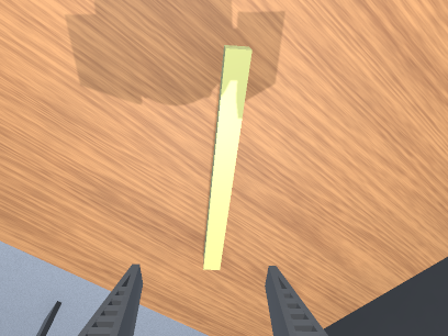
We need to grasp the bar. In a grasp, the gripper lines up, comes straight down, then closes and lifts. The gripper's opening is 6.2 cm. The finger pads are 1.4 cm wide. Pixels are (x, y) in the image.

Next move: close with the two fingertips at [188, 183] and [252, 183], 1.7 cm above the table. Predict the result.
It's held firmly, and lifts cleanly.
